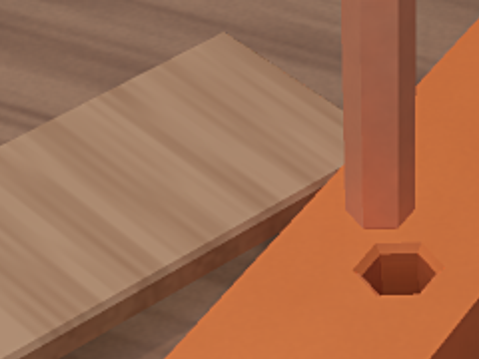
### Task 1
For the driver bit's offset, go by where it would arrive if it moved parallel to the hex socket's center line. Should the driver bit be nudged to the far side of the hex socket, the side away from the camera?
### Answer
Yes

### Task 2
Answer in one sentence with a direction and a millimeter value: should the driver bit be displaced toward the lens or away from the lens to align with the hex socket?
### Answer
It should be displaced 3 mm away from the lens.

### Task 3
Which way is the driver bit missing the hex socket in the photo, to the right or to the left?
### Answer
It's missing it to the left.

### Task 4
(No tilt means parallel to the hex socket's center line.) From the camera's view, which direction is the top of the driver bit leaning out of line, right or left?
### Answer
Right

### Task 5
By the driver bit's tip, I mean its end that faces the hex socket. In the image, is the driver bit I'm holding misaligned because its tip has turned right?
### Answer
No

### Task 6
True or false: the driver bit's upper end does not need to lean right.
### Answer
true
